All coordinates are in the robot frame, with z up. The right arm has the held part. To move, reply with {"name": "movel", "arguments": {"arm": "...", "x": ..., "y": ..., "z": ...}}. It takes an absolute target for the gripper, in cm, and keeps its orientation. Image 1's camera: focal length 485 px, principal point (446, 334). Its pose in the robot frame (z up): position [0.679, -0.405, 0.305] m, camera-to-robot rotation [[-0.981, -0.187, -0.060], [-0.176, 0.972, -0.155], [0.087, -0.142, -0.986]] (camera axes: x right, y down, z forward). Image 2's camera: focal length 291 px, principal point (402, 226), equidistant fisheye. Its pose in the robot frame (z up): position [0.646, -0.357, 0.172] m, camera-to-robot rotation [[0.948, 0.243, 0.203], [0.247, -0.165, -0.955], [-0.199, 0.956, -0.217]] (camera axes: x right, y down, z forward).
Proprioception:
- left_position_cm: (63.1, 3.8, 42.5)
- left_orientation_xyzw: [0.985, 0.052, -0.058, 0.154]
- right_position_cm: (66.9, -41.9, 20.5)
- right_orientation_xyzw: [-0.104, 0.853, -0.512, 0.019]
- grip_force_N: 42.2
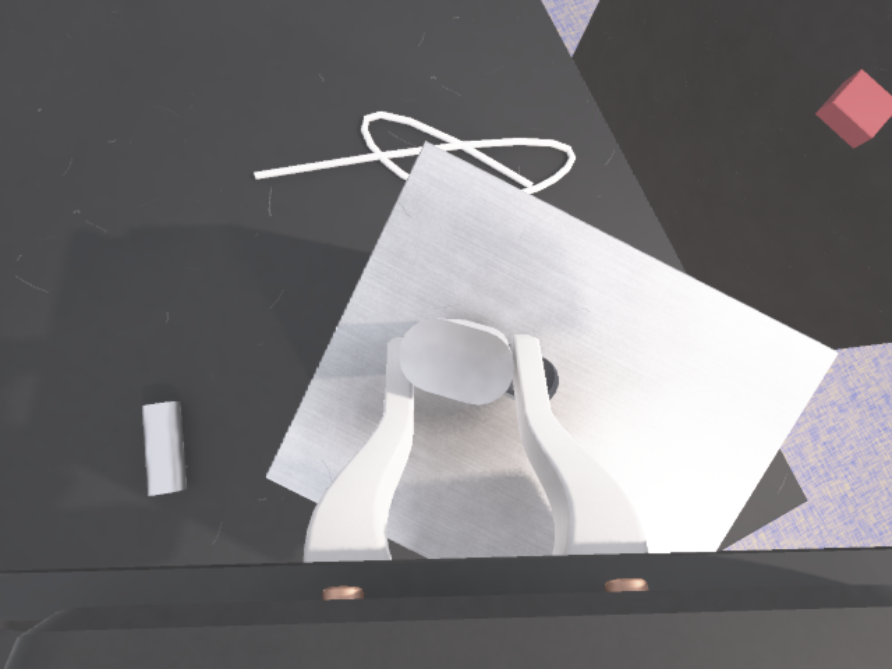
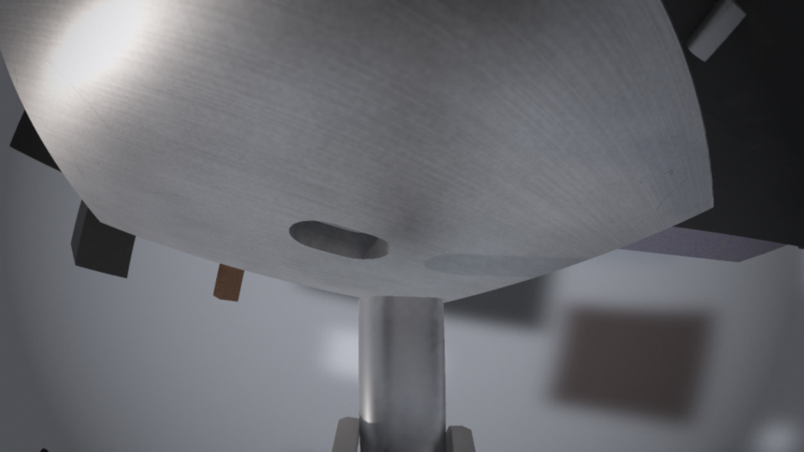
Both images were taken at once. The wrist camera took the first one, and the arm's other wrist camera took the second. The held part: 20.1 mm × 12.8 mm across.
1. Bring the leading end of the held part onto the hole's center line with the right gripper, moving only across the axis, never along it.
{"name": "movel", "arguments": {"arm": "right", "x": 65.3, "y": -41.2, "z": 20.4}}
